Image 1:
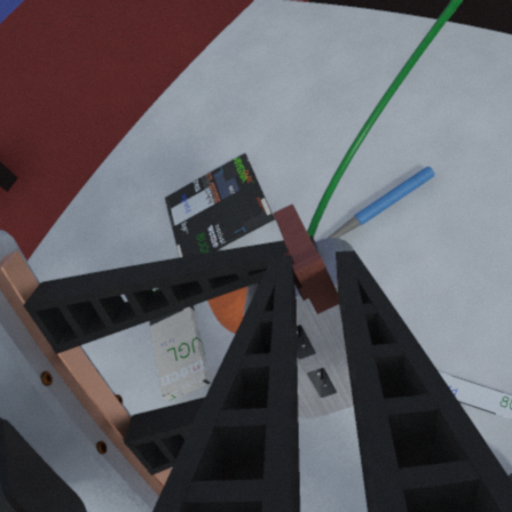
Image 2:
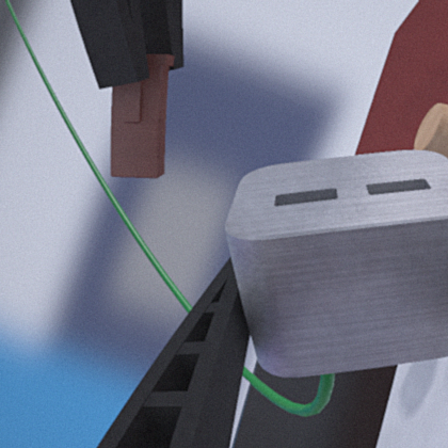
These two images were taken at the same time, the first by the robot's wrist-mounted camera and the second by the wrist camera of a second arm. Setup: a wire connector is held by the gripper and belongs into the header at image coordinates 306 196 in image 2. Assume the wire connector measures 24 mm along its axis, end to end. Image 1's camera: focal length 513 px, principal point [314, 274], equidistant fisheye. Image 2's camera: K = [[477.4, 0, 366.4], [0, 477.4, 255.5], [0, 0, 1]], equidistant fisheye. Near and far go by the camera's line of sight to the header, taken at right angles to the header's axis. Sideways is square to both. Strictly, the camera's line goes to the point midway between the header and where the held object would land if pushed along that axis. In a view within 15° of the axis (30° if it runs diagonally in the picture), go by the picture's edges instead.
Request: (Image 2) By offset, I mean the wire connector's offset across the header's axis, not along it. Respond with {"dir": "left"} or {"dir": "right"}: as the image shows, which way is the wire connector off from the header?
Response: {"dir": "left"}

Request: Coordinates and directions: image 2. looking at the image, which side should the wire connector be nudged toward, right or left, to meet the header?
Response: right

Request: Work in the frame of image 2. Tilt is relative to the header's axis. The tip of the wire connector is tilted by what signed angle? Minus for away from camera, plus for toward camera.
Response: +6°

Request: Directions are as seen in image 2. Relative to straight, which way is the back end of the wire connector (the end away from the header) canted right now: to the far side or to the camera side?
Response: Far side

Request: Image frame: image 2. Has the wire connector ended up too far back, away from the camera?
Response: Yes

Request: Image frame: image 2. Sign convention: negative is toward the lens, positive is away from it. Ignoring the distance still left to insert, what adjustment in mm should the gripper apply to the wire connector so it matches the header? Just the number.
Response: -20.3

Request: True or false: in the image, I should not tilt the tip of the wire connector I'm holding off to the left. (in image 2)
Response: True

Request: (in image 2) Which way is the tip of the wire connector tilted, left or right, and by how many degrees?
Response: Left, 13 degrees

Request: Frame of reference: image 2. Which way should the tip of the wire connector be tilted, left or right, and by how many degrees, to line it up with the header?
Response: Right, 13 degrees
